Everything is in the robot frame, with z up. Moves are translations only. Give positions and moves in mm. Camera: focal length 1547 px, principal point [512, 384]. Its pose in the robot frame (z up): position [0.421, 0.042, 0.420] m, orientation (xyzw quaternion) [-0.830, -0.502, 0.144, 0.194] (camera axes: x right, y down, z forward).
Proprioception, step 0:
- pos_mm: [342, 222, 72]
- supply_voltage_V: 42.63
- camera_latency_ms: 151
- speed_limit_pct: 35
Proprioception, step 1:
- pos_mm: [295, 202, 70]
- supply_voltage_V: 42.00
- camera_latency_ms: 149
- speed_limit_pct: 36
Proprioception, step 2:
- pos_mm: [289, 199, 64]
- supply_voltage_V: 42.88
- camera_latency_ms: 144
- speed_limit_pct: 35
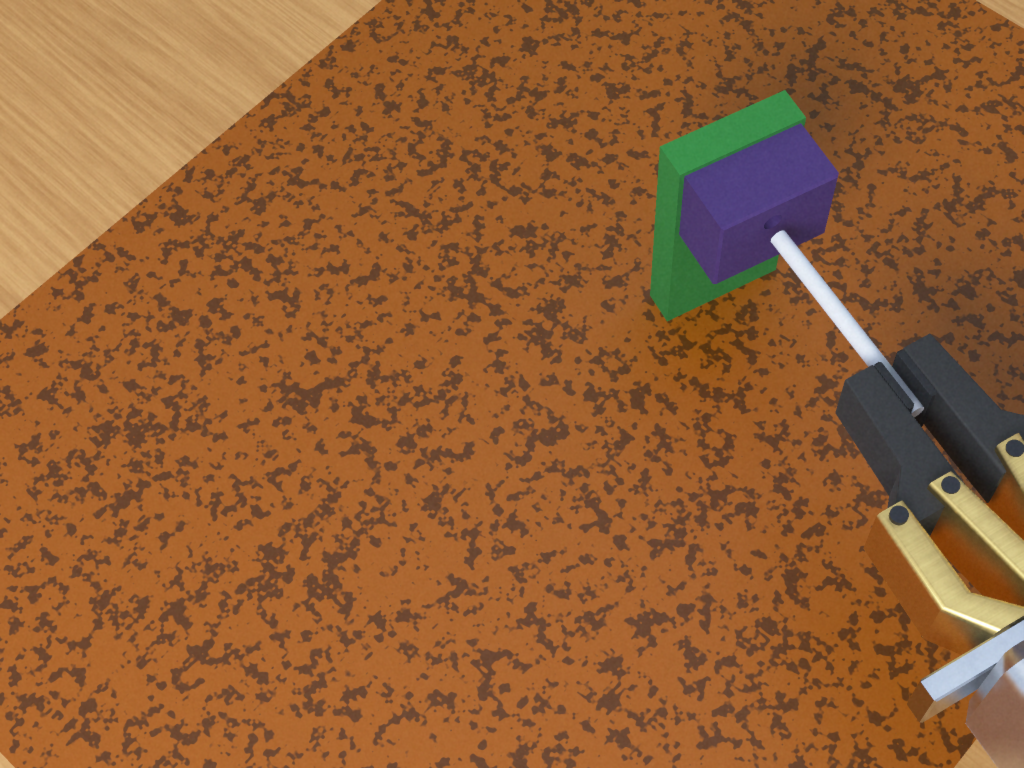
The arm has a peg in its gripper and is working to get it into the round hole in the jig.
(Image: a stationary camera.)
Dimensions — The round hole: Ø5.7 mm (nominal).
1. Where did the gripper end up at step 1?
[295, 202, 70]

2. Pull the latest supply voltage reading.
42.88 V

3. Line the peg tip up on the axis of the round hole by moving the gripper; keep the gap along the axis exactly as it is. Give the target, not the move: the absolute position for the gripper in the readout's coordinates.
[289, 199, 67]
